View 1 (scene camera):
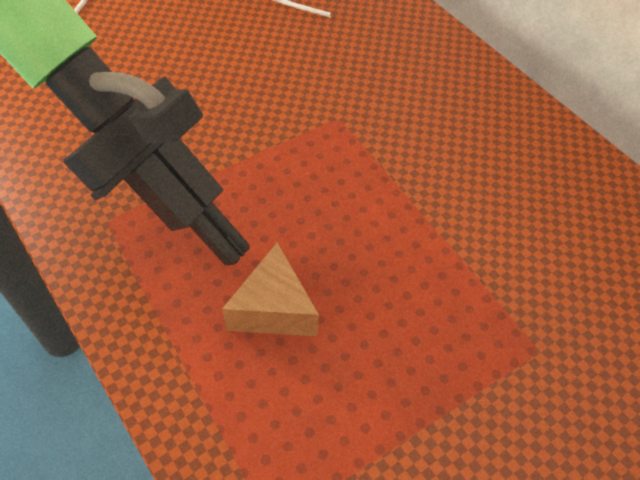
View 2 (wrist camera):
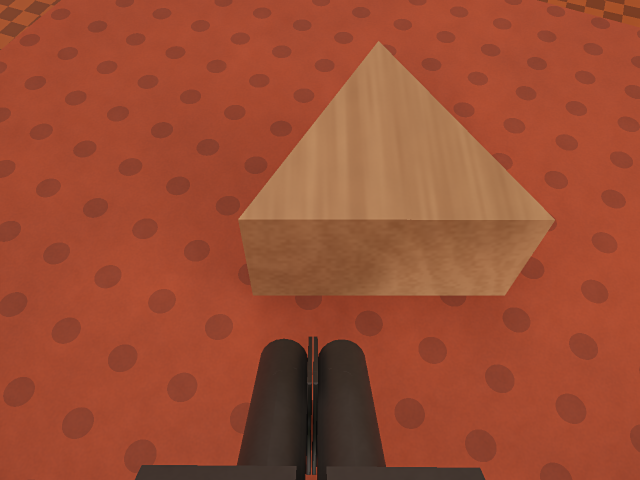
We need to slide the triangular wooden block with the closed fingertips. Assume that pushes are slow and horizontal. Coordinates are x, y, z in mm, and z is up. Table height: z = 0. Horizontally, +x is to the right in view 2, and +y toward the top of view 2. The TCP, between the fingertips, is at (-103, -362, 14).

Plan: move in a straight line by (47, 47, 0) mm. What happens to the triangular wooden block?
It slides, and turns counterclockwise by about 30° (seen from above).
